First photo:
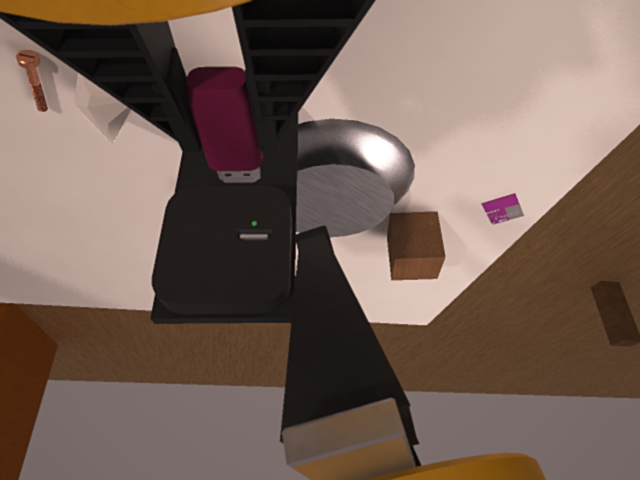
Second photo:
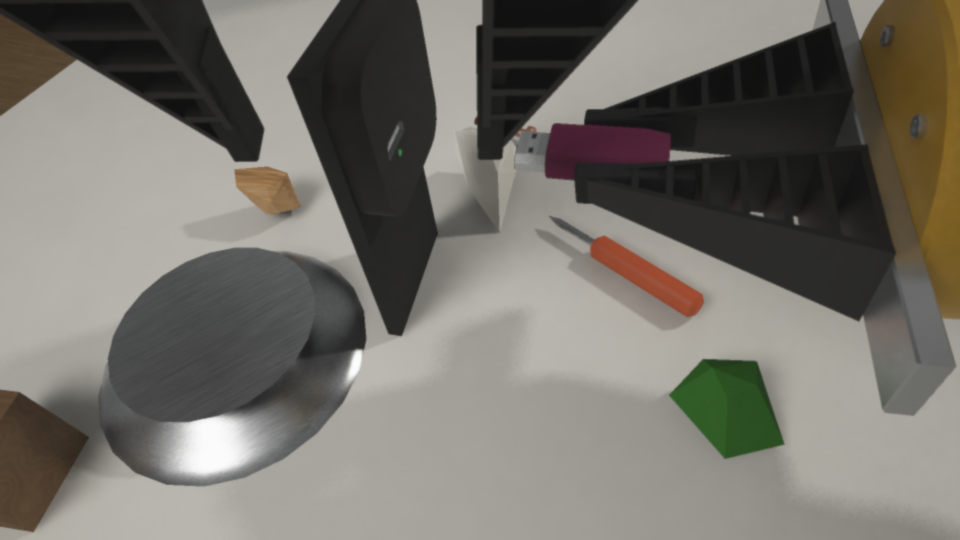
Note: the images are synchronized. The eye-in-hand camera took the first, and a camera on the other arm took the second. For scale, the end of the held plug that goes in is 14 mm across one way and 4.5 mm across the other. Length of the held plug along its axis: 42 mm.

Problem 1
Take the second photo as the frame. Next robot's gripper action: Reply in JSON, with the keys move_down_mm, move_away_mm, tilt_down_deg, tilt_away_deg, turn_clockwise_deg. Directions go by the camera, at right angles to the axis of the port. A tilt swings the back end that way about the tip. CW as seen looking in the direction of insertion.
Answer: {"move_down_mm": 0.1, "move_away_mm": 0.1, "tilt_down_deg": 0, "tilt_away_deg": 0, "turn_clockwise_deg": 0}
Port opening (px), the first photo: (253, 234)
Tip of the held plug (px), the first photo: (239, 177)
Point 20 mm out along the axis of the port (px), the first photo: (247, 207)
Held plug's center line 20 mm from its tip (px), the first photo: (230, 136)
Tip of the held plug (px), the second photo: (518, 147)
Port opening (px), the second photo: (395, 138)
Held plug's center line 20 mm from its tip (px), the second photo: (587, 153)
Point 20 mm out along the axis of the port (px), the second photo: (459, 143)
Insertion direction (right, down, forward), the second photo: [-0.97, -0.12, 0.20]
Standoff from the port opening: 38 mm
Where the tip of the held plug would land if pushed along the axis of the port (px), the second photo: (395, 138)
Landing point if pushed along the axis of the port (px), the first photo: (253, 235)
